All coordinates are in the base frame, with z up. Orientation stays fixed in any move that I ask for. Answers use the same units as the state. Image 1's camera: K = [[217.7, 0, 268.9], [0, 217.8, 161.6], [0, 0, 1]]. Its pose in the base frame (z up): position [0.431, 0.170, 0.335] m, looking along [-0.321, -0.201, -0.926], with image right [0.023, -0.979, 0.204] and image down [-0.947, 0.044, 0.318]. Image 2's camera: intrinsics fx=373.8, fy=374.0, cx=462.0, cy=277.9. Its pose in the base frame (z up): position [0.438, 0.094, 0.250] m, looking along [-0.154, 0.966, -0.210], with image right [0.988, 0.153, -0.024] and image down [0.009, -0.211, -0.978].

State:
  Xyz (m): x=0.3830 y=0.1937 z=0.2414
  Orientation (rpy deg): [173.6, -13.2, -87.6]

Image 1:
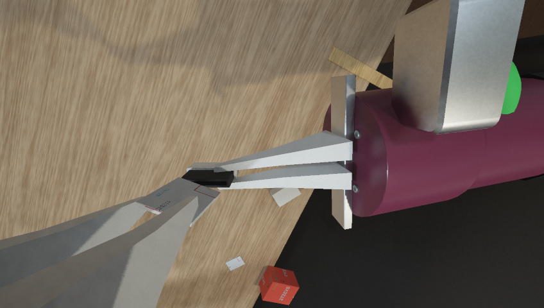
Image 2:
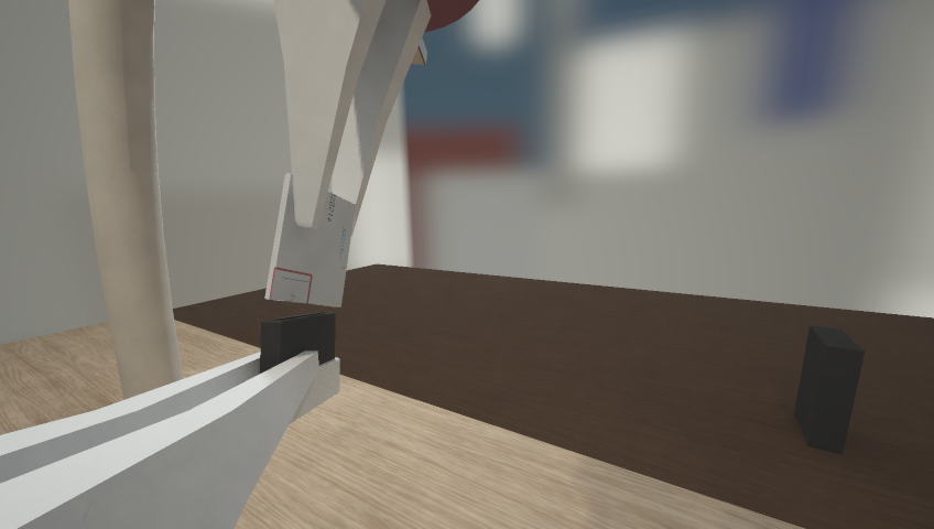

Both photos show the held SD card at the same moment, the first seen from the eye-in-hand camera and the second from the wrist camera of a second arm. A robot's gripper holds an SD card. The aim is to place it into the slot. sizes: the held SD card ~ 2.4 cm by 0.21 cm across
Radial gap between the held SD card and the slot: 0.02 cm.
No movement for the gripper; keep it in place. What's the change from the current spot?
x=0.0000 y=0.0000 z=0.0000

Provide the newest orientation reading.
[173.6, -13.2, -87.6]
